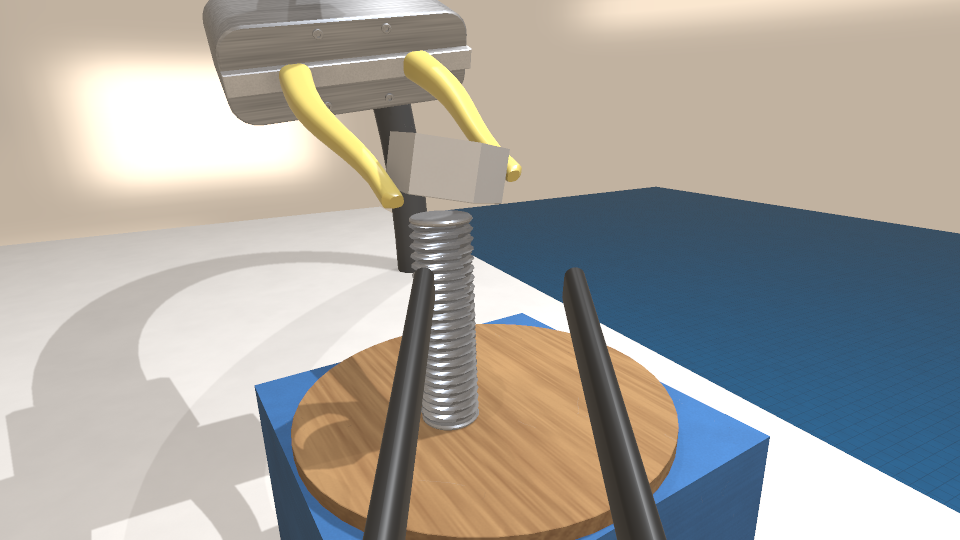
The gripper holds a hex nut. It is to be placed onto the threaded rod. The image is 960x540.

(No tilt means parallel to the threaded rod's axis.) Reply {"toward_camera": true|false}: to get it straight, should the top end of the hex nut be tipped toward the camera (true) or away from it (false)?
{"toward_camera": true}
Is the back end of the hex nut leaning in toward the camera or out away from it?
away
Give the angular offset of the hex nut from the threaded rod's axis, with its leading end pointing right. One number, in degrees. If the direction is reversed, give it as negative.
-10
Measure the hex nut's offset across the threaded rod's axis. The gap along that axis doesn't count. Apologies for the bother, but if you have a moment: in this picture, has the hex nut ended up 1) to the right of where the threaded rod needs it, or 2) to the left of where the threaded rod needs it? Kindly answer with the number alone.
1
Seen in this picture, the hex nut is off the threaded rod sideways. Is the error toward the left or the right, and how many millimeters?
Toward the right, 1.4 mm
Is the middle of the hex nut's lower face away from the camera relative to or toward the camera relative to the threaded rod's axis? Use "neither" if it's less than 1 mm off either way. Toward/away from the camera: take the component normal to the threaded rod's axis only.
Away
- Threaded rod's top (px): [440, 215]
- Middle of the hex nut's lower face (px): [443, 195]
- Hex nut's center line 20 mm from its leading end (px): [450, 141]
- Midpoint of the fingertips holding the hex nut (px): [457, 188]
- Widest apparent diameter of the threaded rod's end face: 59 px
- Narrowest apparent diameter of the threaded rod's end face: 11 px
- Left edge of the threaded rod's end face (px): [410, 216]
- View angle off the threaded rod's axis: 79°
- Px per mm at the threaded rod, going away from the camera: 0.5
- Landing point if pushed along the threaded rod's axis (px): [444, 211]
